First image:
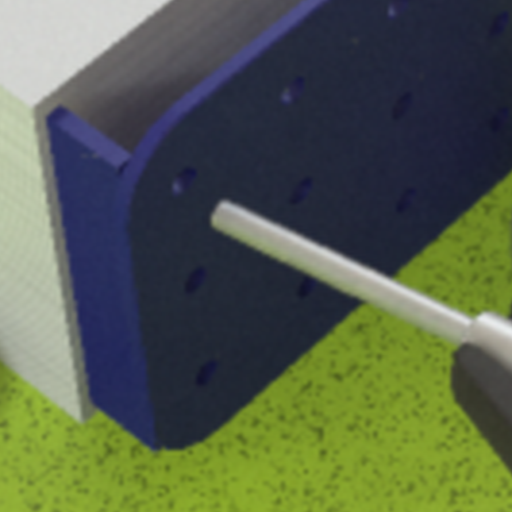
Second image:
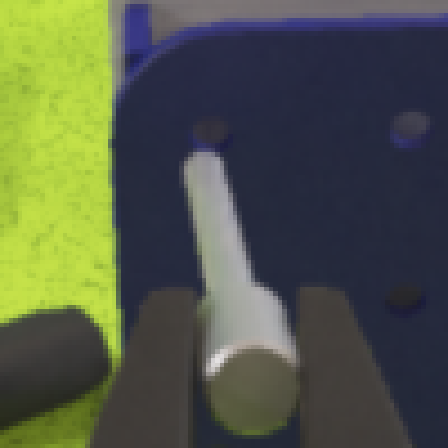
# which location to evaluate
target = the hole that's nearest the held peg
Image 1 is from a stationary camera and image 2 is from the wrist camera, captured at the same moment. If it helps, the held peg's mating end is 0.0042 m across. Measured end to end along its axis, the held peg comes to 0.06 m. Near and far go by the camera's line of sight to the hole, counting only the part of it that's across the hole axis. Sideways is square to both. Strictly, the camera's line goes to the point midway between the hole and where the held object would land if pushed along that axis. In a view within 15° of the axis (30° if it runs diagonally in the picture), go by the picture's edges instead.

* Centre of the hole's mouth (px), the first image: (184, 180)
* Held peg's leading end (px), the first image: (222, 215)
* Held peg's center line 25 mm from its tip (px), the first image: (355, 279)
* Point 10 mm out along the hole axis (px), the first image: (234, 216)
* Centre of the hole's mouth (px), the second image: (211, 136)
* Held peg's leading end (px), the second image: (203, 169)
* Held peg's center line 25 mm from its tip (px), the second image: (220, 243)
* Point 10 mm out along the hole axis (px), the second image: (213, 177)
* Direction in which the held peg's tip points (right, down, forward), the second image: [-0.08, -0.31, 0.95]
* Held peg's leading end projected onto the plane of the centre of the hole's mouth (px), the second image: (202, 134)
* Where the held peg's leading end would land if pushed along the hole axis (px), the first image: (178, 184)
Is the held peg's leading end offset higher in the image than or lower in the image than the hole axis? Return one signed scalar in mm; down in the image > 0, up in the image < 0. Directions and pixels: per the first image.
+0.8
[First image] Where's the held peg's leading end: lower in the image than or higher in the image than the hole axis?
Lower
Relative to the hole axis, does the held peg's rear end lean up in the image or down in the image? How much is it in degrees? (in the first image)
8 degrees up
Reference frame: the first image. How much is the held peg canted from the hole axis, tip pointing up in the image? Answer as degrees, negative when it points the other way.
-8
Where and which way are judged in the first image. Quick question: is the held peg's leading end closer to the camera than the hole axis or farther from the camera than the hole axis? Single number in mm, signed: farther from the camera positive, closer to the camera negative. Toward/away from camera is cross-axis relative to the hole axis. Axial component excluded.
-0.7
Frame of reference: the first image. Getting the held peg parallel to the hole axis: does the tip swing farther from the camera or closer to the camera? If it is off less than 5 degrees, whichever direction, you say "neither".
Closer
